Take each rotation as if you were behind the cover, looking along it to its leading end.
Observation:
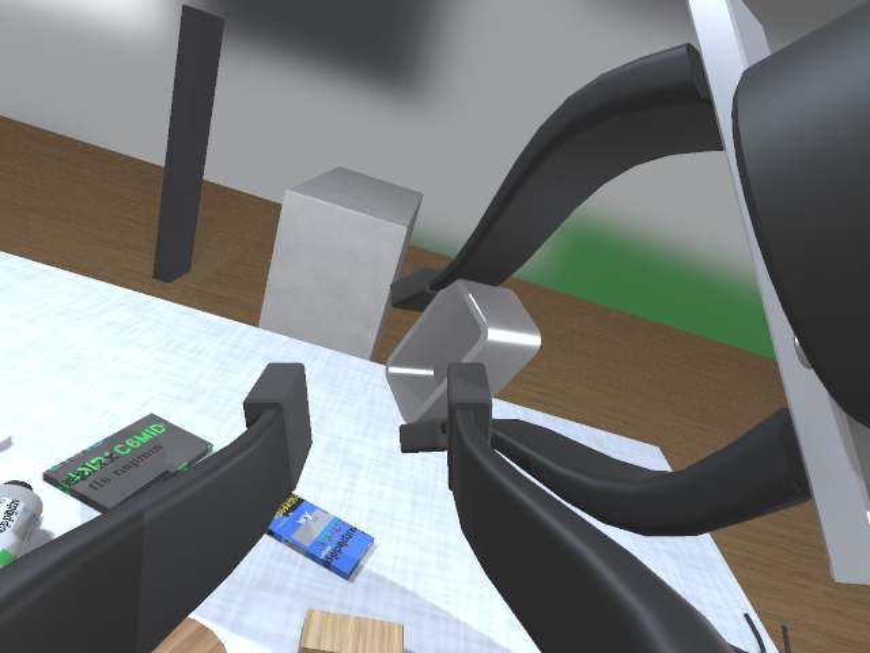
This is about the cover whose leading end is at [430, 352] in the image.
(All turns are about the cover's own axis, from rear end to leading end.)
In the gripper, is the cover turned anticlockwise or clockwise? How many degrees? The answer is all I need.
28° clockwise
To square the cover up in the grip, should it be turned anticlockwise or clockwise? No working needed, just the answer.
Anticlockwise
